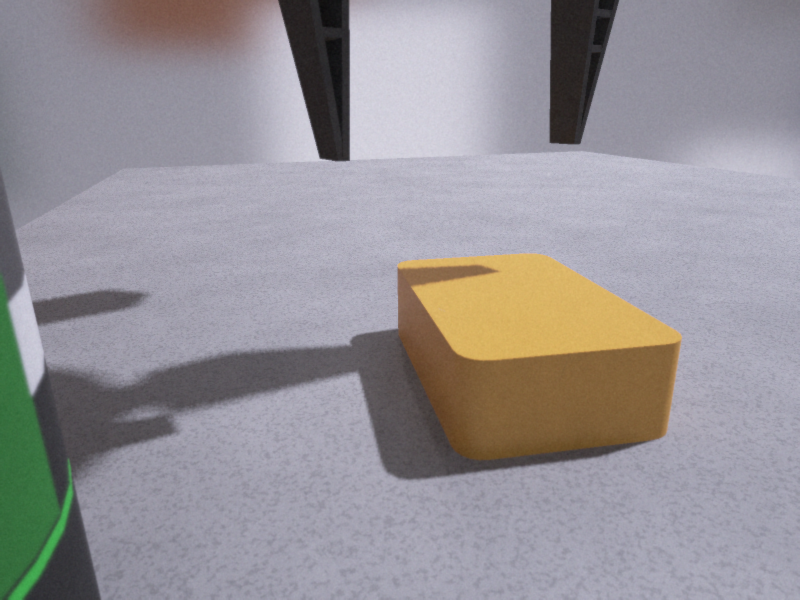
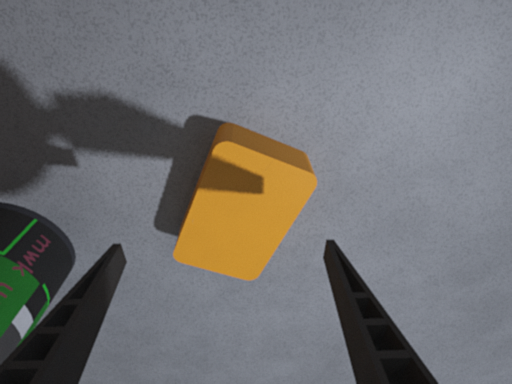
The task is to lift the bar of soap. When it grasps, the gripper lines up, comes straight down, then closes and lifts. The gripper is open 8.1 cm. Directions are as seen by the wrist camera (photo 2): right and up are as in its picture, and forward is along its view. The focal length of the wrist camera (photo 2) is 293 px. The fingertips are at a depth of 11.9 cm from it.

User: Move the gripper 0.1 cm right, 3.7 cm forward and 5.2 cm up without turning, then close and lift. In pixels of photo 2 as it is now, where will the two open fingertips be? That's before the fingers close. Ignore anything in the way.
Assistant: (157, 140) and (310, 138)

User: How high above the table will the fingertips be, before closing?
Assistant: 0.5 cm

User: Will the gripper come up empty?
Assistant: Yes.

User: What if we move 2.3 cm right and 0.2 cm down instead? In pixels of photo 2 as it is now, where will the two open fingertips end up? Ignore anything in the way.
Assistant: (181, 256) and (381, 252)
